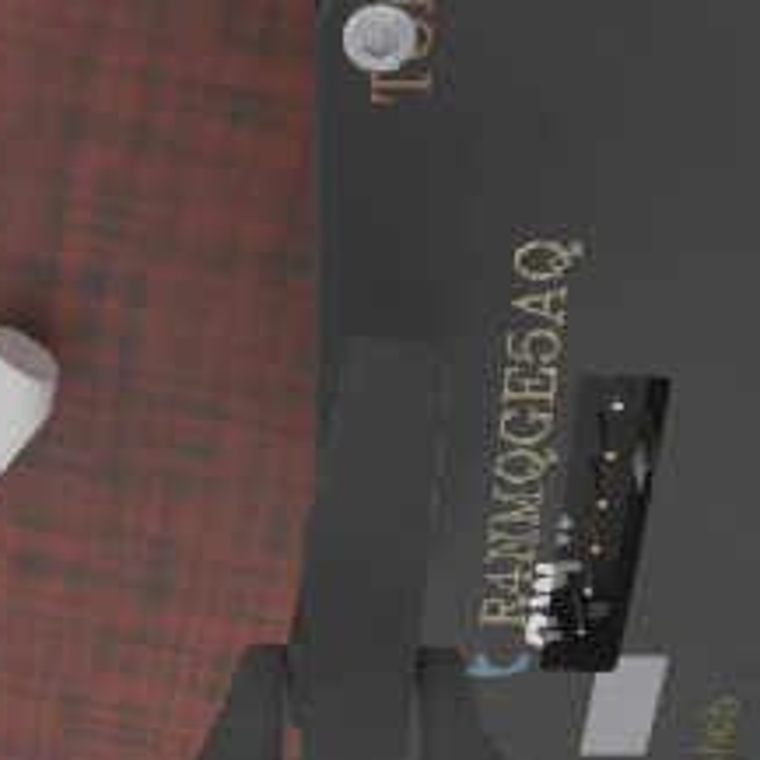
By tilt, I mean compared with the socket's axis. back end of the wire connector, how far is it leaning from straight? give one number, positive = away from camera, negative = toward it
+7°

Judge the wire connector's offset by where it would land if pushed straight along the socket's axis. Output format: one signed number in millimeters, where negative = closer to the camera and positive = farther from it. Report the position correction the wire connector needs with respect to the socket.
15

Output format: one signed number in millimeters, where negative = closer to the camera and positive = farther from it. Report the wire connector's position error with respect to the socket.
-15

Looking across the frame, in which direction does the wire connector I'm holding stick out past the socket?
To the left.

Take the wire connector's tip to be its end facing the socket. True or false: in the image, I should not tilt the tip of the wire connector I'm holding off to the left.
False

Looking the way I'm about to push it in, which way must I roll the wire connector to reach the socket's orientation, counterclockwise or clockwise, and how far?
Counterclockwise, 2°.
